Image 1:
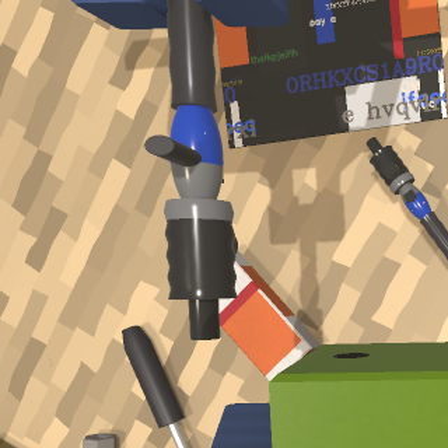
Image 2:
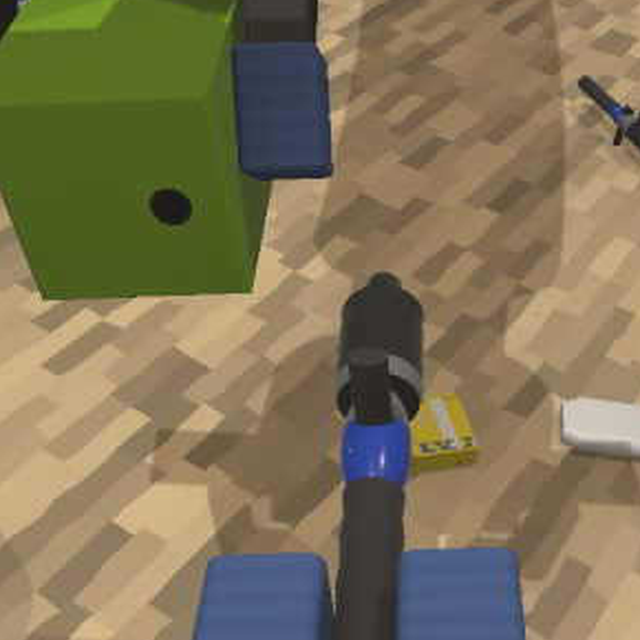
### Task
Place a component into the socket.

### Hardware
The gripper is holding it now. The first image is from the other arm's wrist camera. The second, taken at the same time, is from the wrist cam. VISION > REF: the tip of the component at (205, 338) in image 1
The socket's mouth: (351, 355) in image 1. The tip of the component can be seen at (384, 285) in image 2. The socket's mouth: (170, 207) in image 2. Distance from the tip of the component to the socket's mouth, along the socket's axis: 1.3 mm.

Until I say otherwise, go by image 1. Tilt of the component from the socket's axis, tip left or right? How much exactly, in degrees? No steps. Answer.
Left, 1°
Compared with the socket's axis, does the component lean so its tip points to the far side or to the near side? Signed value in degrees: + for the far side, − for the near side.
-1
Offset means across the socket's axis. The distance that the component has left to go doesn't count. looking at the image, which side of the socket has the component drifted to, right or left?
left
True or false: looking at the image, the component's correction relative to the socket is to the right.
True
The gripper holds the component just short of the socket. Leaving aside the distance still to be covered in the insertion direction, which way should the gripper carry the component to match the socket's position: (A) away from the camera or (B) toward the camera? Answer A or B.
B
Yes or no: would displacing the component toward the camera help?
Yes
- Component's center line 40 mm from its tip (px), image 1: (192, 63)
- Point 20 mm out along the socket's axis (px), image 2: (136, 315)
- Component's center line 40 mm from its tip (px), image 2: (371, 549)
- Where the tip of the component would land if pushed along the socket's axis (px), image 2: (384, 279)
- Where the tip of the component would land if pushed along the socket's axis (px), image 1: (206, 347)
